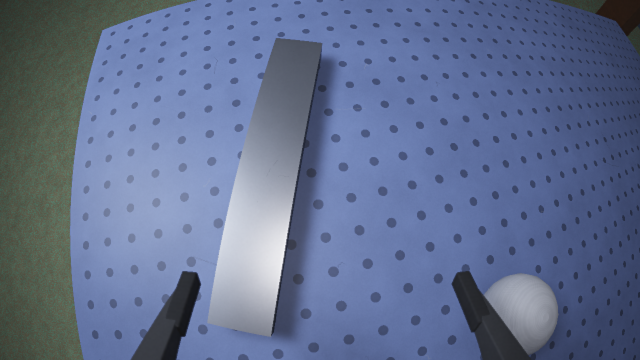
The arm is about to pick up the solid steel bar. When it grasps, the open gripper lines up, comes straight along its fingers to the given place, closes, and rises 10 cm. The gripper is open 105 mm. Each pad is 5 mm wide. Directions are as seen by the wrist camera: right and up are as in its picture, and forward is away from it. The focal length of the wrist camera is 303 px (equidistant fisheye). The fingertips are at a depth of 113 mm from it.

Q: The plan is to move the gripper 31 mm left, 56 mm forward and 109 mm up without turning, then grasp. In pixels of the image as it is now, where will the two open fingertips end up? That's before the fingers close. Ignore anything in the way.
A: (191, 66) and (362, 66)

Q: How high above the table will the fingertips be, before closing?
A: 53 mm

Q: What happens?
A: The fingers miss it, and close on air.
